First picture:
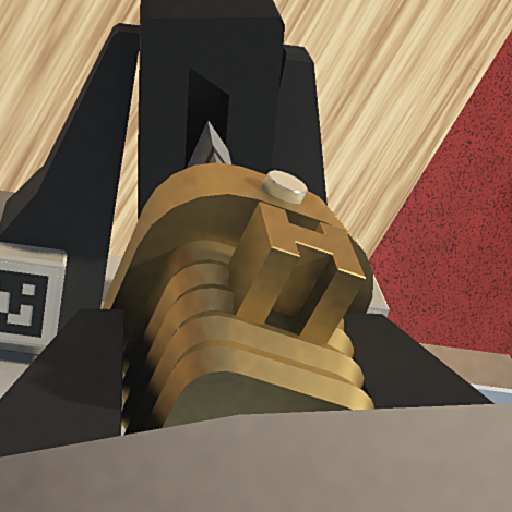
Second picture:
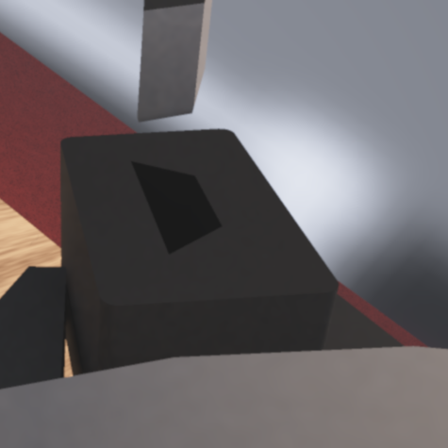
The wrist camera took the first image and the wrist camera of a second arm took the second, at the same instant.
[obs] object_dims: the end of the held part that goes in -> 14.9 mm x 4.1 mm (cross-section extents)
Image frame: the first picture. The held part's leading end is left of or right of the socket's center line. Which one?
Left
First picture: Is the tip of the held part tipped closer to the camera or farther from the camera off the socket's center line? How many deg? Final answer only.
0 degrees
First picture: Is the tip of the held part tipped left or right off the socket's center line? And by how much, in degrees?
0 degrees
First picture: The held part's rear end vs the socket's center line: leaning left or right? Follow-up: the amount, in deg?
0 degrees
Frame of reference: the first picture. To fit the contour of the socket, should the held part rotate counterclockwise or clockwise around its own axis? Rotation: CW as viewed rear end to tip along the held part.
Counterclockwise
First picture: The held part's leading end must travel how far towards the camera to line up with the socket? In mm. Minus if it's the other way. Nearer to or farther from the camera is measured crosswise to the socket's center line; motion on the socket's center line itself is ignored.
1.4
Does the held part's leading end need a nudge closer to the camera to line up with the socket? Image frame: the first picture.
Yes
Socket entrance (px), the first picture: (206, 128)
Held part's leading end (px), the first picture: (199, 173)
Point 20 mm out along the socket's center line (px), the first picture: (216, 188)
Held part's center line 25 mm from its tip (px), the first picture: (214, 265)
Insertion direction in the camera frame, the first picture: [0.07, -0.53, 0.85]
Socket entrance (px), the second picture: (177, 201)
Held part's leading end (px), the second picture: (174, 91)
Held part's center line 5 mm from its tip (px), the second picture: (179, 33)
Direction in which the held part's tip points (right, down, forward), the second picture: [0.02, 0.84, 0.55]
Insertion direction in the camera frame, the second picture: [0.03, 0.84, 0.55]
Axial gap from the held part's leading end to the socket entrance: 11.7 mm
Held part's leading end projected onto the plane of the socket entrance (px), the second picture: (165, 211)
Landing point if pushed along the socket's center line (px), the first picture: (195, 139)
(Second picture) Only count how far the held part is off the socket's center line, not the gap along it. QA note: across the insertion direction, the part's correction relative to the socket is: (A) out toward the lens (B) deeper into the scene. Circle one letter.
B
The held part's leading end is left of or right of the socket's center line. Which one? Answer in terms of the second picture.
Left
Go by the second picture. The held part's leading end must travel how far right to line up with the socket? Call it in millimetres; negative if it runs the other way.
1.1
